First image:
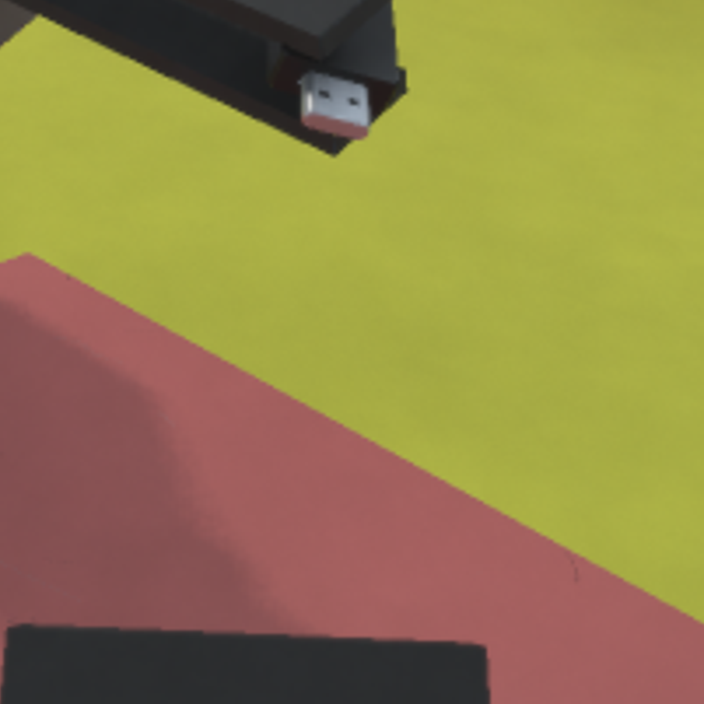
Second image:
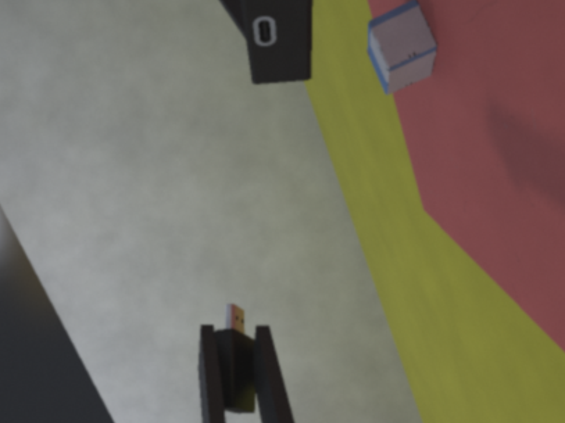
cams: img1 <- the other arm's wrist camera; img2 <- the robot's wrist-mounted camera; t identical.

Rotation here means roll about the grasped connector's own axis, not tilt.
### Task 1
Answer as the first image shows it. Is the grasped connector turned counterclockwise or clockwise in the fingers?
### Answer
Clockwise
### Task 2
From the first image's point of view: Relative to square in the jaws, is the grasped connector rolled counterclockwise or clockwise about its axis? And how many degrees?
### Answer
29 deg clockwise
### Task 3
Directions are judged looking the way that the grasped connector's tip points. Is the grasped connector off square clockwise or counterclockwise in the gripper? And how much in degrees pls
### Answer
29 deg counterclockwise
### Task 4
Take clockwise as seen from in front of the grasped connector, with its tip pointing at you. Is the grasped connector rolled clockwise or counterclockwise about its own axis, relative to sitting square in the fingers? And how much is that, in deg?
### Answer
29 deg clockwise
